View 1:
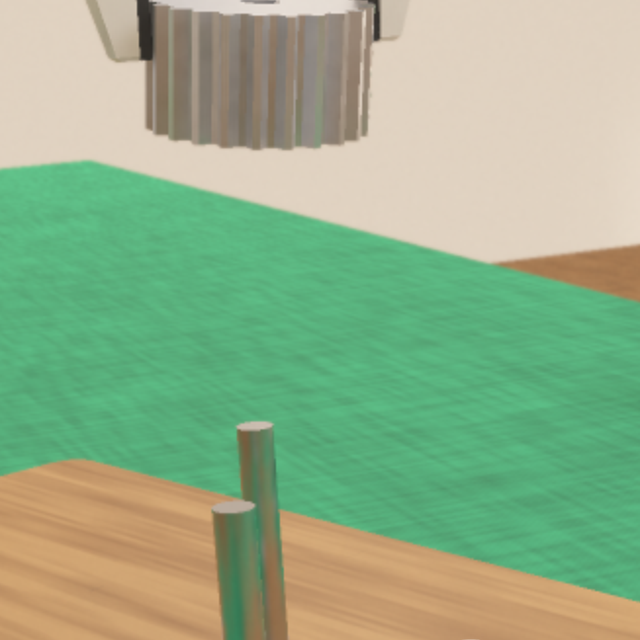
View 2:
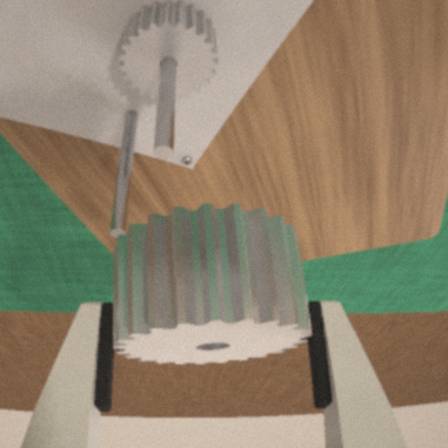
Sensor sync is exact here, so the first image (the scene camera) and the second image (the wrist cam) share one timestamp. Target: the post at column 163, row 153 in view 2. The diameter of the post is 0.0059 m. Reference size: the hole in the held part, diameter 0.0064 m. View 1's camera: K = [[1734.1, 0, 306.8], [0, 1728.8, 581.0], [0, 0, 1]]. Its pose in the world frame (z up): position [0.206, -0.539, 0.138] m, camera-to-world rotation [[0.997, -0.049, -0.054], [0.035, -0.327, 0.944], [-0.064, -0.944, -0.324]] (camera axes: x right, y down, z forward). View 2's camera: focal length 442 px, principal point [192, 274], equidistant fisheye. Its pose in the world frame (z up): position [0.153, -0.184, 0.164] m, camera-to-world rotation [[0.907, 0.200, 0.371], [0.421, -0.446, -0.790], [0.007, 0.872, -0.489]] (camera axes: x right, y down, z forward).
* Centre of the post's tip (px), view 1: [254, 425]
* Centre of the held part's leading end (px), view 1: [257, 128]
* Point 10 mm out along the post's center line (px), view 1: [249, 364]
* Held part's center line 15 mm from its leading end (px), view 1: [259, 32]
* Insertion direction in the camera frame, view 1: [0.06, 0.94, 0.32]
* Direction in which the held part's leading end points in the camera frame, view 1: [-0.03, 0.91, 0.42]
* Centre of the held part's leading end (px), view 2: [206, 249]
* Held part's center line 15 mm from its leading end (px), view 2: [211, 322]
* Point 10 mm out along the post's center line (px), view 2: [162, 178]
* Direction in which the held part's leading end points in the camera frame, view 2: [-0.05, -0.93, 0.37]
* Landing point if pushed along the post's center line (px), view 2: [201, 106]
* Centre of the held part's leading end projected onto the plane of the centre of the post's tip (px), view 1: [276, 396]
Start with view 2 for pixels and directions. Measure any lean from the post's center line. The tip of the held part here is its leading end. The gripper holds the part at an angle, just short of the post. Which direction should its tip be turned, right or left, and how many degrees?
Right, 3 degrees
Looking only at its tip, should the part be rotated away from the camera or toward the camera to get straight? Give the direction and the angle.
Away from the camera, 8°
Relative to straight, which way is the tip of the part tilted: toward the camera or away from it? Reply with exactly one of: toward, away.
toward
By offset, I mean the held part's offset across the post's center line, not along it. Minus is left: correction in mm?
-10 mm
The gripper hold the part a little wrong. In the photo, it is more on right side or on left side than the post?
Right side
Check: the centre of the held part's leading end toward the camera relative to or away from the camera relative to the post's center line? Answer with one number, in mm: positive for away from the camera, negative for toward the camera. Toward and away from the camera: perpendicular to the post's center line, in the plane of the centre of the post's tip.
-18
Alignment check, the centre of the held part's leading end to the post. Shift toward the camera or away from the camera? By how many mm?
Away, 18 mm
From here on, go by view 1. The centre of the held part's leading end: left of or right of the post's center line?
Right
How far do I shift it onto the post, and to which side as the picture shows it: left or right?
4 mm to the left
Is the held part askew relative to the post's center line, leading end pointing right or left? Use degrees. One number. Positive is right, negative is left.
-5
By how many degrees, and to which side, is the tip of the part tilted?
5° to the left
